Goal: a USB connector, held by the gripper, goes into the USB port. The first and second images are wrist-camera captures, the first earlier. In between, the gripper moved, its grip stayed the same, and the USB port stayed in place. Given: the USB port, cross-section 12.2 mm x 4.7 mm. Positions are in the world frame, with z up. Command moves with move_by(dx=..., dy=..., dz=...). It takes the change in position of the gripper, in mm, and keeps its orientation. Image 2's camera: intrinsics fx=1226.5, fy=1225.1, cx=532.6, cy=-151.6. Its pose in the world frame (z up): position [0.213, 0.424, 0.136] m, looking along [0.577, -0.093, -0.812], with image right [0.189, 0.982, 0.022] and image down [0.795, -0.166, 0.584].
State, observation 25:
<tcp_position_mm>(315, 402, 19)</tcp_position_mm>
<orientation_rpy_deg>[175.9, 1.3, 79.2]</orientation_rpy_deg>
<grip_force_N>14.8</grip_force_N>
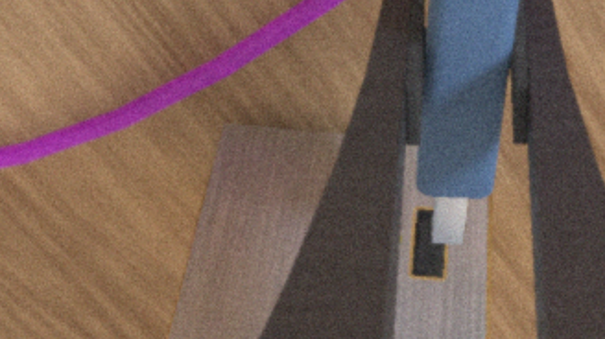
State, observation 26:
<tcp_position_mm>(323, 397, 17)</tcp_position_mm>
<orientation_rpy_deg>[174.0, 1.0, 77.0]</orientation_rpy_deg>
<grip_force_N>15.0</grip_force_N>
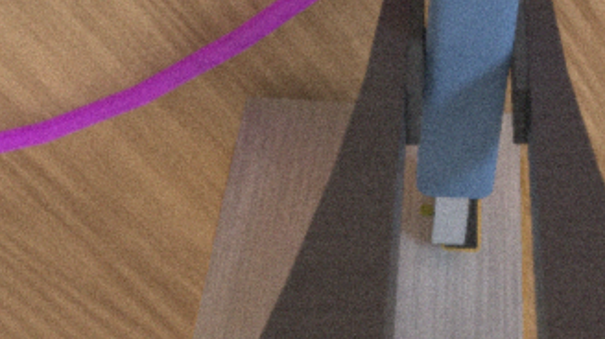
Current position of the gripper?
(323, 397, 17)
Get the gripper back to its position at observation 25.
move_by(dx=-8, dy=5, dz=2)
